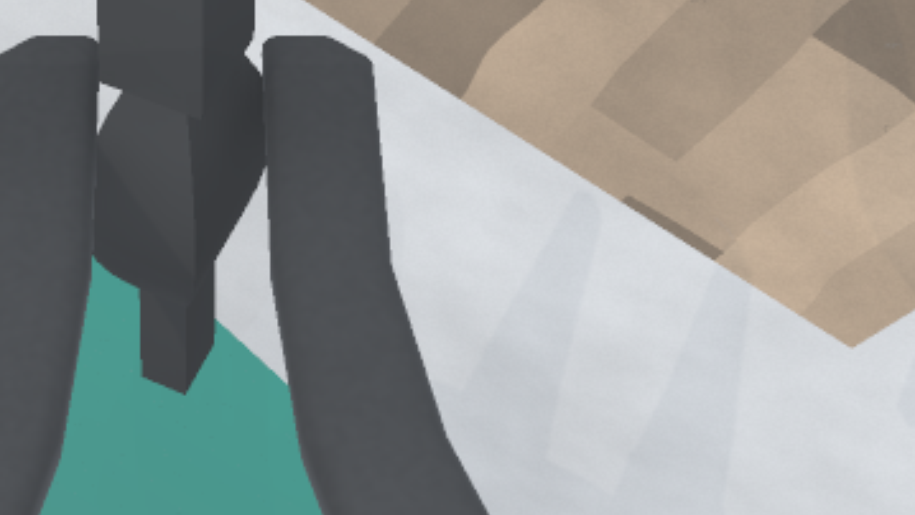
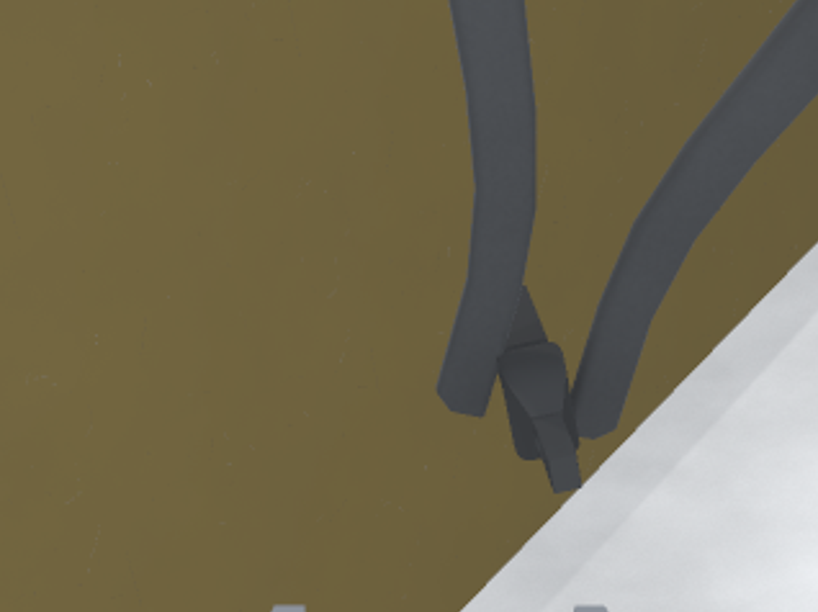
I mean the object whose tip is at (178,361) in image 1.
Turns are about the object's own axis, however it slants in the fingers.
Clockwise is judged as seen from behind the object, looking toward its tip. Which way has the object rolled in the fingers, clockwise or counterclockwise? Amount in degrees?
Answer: Clockwise, 26.0 deg
